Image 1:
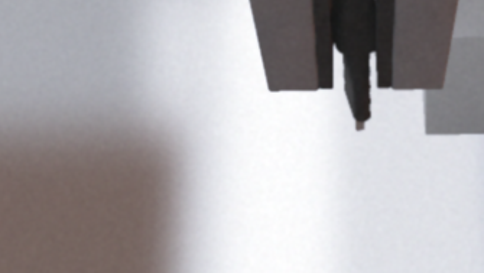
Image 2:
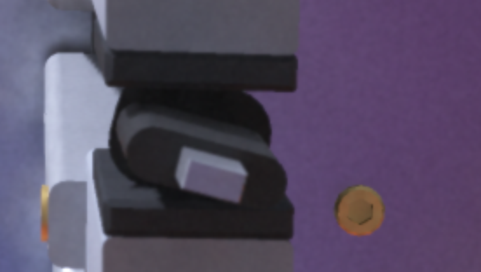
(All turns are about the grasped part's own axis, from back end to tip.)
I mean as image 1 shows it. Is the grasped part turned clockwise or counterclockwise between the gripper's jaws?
Counterclockwise
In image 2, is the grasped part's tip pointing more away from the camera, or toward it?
Toward
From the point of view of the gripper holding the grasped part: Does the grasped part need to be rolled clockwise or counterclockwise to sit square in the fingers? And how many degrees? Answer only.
Clockwise, 14°
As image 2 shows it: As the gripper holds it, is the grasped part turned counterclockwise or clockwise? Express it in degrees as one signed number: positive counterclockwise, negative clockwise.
-14
